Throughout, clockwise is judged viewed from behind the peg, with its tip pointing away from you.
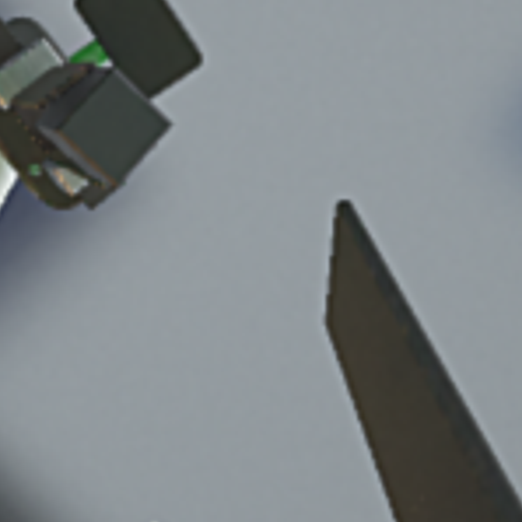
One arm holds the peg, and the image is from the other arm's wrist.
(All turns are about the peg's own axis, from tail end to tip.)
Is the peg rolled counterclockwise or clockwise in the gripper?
Clockwise

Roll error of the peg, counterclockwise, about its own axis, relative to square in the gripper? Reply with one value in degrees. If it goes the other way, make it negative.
-10
